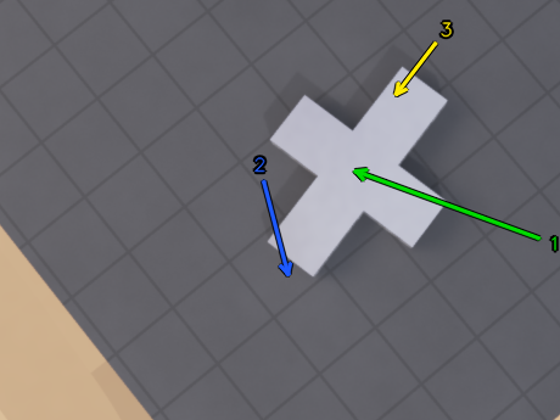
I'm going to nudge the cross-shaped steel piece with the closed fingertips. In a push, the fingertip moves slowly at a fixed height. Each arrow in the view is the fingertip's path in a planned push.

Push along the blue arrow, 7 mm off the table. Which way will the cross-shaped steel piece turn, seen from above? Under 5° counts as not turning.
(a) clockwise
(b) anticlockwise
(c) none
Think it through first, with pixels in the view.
The push goes from [263, 181] to [288, 274].
In the view, it goes mostly down.
The center of mass is at [358, 172].
The push's line passes left of the center of mass.
Pushing down, left of the center of mass, turns it counterclockwise.
Answer: b
